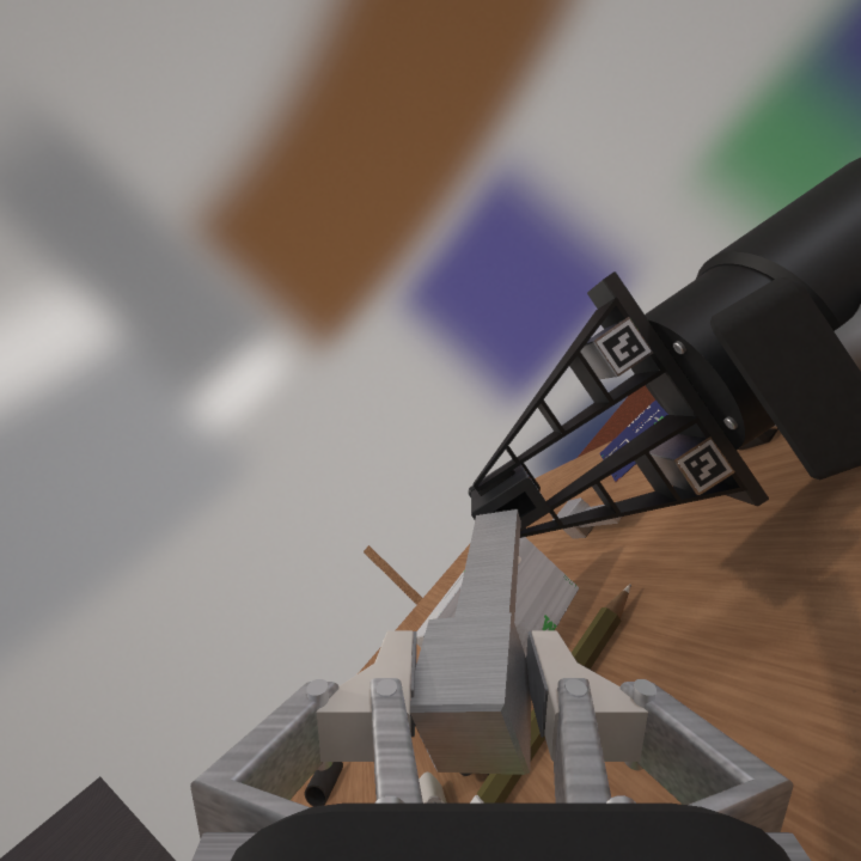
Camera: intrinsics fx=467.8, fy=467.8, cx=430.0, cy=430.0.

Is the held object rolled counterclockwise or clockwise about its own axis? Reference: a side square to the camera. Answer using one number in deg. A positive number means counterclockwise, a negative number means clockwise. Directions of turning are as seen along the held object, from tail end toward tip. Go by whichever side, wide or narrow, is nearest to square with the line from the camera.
21.3

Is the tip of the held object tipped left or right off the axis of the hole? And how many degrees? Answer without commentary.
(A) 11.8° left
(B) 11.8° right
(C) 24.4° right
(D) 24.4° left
B

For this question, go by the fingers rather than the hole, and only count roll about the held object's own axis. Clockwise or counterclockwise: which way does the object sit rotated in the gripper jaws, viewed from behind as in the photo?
Counterclockwise

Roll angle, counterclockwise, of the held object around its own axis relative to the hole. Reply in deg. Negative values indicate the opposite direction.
-19.6

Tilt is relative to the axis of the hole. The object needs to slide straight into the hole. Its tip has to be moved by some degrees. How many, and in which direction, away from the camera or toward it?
17.2 degrees, away from the camera.

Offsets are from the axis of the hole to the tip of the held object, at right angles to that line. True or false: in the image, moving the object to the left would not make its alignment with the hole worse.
False

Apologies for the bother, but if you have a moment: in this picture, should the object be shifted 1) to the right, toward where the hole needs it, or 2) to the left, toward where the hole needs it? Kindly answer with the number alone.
1
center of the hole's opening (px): (510, 512)
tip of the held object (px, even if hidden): (498, 517)
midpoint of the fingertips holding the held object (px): (471, 652)
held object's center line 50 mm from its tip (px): (484, 615)
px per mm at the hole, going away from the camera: 2.5
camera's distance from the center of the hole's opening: 18.8 cm
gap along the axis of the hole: 2.1 mm
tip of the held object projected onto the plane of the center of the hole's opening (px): (498, 515)
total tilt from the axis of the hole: 20.8°
